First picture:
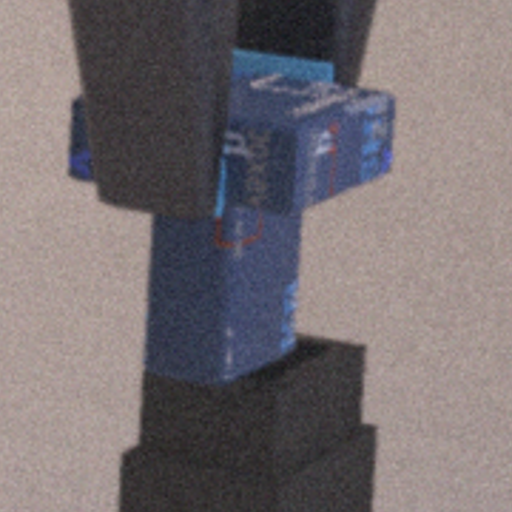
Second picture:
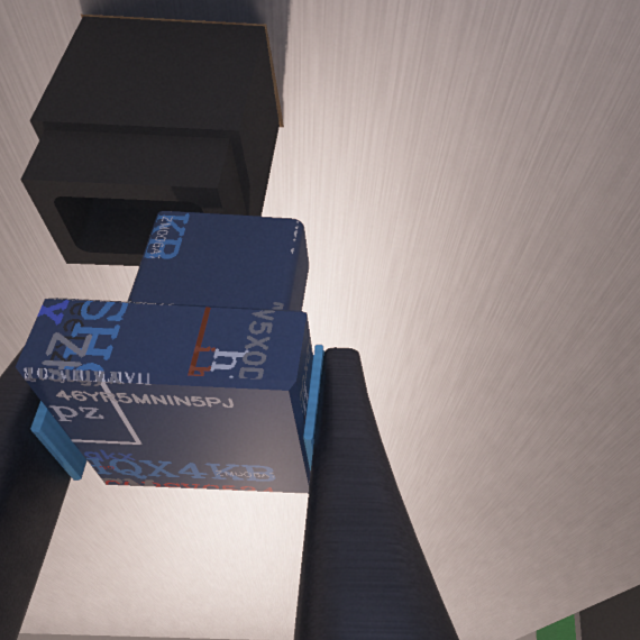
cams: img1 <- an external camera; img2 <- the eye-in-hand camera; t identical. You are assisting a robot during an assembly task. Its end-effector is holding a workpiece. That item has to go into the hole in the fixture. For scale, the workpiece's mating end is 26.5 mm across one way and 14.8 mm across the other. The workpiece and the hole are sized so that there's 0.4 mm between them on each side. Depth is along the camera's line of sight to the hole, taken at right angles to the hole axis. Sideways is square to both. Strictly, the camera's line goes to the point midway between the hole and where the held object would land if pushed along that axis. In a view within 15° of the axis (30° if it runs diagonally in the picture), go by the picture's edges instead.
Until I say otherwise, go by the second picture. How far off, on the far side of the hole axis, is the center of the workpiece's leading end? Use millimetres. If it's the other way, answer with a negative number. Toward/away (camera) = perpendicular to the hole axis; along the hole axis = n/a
-10.0
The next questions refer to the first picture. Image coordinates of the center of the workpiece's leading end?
(218, 364)
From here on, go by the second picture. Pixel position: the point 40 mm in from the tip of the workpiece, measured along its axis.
(189, 428)
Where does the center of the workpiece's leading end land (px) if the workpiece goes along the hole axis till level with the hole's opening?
(240, 222)
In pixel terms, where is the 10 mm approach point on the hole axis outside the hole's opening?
(124, 268)
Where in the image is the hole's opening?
(137, 228)
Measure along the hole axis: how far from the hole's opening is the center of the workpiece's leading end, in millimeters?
3.8 mm
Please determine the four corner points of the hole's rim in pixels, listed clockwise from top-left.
(49, 195), (200, 202), (216, 257), (78, 252)
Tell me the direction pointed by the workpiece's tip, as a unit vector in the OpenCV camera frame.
[0.02, -0.81, 0.59]
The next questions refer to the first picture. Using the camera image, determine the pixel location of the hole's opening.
(255, 356)
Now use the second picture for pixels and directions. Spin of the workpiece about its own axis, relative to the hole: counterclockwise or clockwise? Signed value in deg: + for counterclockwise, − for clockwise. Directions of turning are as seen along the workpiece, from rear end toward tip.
0
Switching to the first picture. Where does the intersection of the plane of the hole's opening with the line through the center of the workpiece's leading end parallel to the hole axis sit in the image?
(217, 388)
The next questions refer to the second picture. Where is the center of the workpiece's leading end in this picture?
(237, 237)
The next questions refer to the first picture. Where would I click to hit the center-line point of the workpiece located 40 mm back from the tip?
(234, 109)
